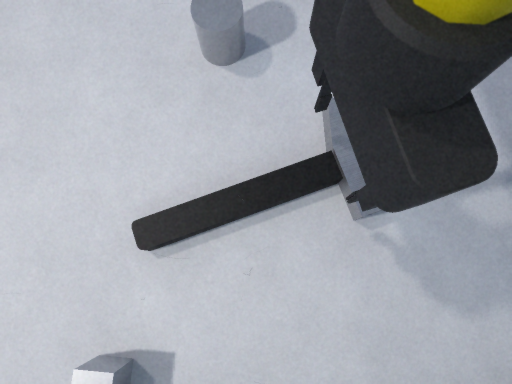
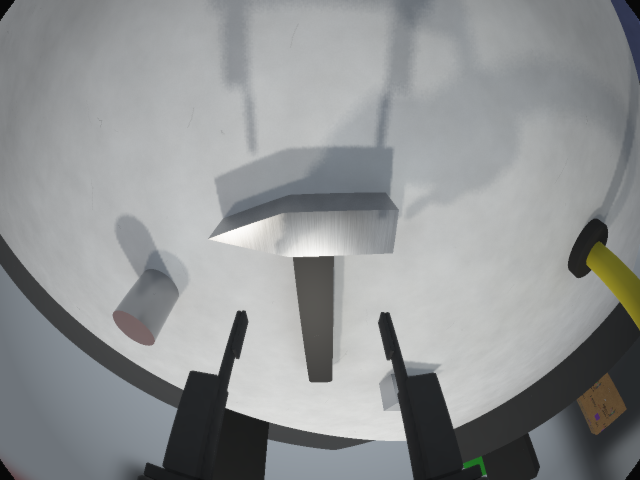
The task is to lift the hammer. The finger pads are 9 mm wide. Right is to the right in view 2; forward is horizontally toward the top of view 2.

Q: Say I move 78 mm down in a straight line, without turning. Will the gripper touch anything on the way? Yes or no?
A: Yes
